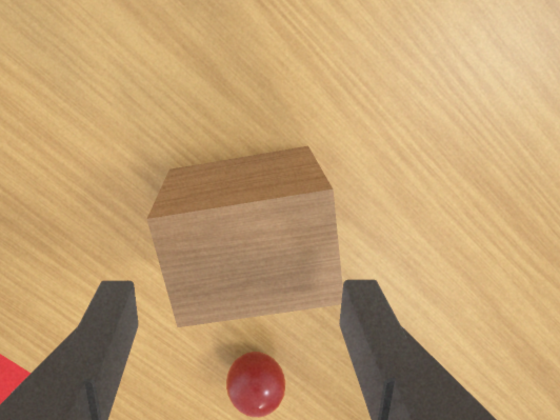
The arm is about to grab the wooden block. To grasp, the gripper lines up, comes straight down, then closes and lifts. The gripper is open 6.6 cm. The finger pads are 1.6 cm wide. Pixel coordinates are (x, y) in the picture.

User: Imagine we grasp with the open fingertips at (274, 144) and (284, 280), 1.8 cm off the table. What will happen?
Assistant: It's held firmly, and lifts cleanly.
